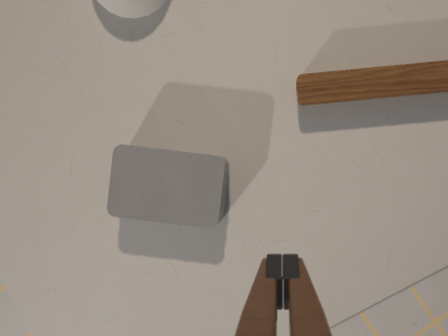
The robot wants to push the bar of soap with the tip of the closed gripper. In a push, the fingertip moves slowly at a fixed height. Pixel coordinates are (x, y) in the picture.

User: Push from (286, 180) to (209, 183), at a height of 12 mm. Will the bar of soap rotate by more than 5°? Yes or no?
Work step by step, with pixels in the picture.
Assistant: In the picture, it goes mostly left.
The center of mass is at (170, 185).
The push's line passes through the center of mass.
Pushing left, through the center of mass, slides it with almost no turn.
Answer: No
